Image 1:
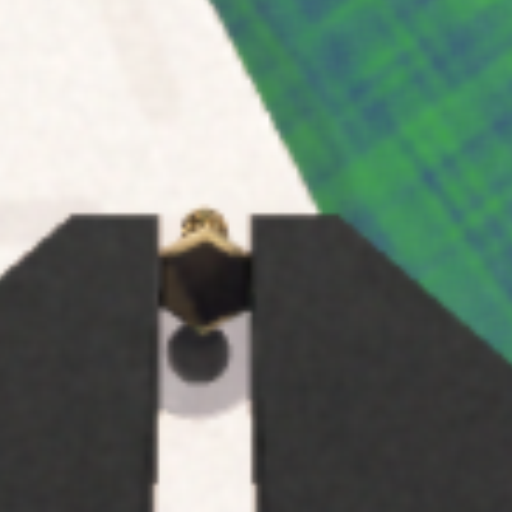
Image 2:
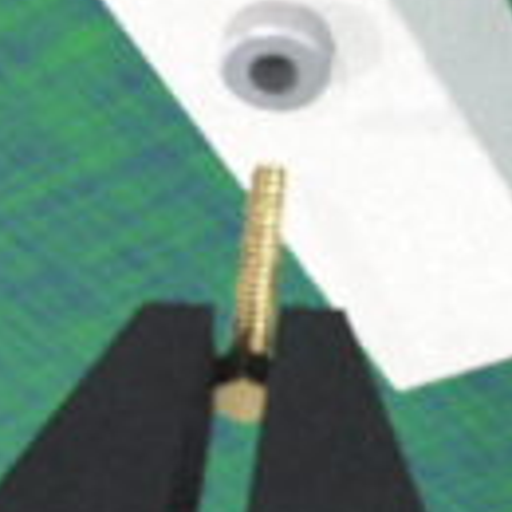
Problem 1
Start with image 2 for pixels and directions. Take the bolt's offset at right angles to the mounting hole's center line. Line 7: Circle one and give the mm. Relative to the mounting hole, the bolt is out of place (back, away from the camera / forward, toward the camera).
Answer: Back, away from the camera, 7.9 mm
